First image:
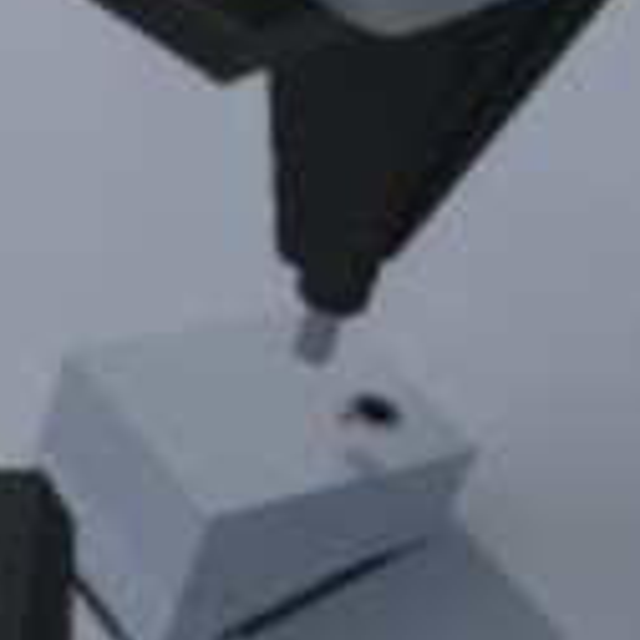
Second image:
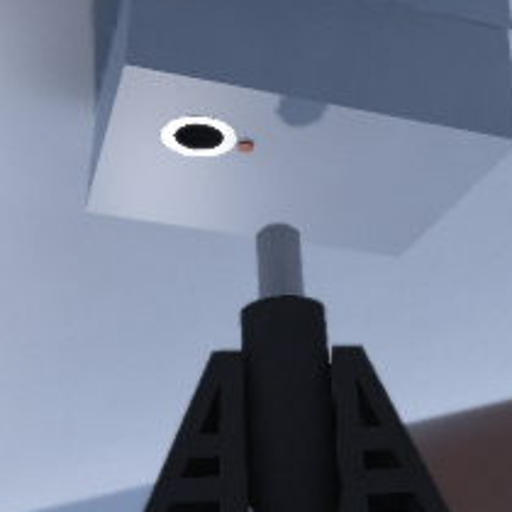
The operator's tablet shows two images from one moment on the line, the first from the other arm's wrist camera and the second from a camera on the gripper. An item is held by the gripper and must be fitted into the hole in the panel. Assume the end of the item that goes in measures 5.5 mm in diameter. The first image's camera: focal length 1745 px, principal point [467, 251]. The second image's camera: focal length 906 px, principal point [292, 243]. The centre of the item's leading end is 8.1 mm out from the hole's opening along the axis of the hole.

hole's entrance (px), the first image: [375, 411]
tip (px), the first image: [309, 356]
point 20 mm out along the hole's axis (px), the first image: [422, 298]
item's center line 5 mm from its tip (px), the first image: [319, 328]
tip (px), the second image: [277, 229]
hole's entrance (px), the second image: [198, 136]
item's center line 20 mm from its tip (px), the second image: [287, 384]
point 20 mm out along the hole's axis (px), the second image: [190, 291]
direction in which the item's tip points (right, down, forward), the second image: [-0.06, -0.90, 0.44]
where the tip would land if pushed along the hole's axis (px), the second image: [277, 173]
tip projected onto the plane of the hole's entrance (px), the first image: [292, 401]
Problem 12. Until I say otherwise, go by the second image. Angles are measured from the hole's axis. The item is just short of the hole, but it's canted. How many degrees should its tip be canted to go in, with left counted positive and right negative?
-4°
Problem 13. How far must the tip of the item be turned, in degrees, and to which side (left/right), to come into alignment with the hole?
4 degrees, right
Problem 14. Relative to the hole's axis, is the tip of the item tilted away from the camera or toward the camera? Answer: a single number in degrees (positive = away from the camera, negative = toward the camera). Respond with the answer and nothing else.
1
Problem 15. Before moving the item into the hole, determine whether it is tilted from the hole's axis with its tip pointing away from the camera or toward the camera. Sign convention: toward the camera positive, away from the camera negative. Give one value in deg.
-1
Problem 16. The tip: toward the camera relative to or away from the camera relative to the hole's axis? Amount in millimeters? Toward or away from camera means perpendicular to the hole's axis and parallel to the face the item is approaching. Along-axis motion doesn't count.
away, 8.0 mm
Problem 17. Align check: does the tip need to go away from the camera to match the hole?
no
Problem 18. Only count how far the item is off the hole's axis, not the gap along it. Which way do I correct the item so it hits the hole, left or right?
left
